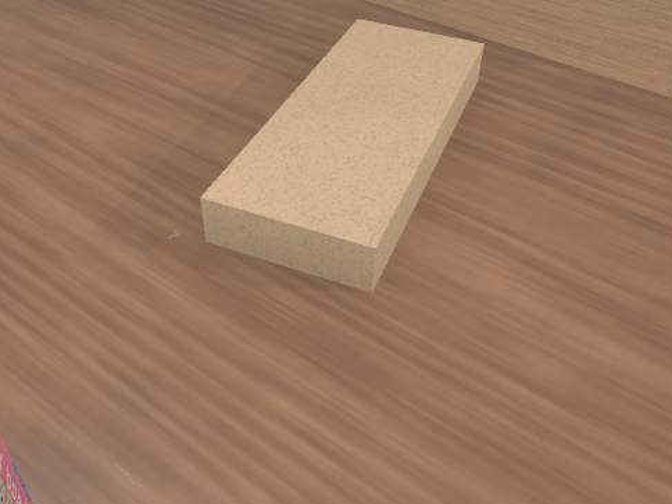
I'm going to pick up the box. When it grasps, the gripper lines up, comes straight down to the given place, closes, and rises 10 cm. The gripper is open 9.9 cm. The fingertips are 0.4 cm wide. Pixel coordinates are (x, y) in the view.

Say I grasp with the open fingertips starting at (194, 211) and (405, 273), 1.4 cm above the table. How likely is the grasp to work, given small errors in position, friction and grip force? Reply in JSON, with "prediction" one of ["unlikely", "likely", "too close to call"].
{"prediction": "likely"}
